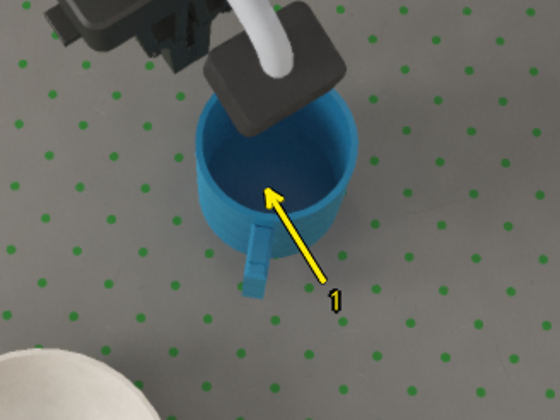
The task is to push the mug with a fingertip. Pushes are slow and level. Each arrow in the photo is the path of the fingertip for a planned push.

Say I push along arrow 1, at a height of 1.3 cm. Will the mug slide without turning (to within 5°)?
Yes.
